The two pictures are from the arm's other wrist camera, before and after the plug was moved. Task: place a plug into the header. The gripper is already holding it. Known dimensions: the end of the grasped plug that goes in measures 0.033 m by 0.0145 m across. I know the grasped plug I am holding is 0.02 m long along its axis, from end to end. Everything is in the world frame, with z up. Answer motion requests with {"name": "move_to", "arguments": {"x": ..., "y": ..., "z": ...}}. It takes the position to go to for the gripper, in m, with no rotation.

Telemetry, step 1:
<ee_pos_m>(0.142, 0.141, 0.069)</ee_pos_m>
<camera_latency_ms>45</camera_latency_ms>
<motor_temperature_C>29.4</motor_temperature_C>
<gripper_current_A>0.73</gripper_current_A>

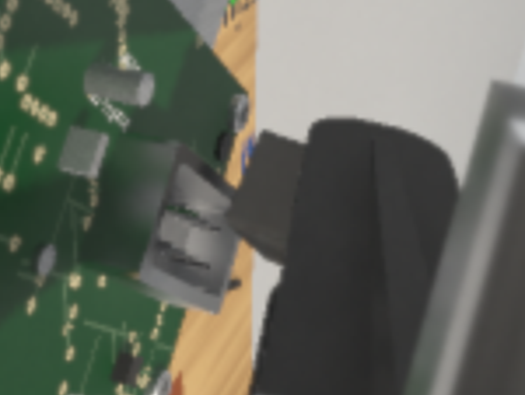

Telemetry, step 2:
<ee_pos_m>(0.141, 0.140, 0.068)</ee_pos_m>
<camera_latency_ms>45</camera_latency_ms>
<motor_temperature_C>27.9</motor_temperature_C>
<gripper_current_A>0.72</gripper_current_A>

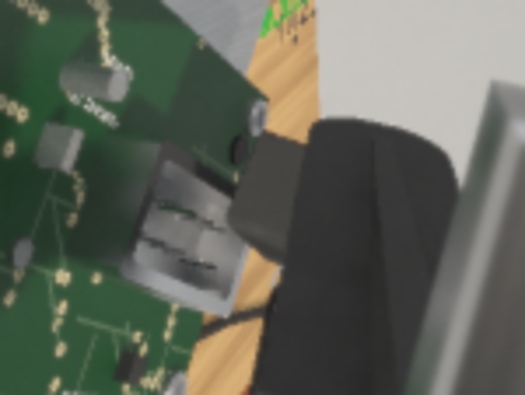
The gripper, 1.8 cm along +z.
{"name": "move_to", "arguments": {"x": 0.141, "y": 0.140, "z": 0.086}}
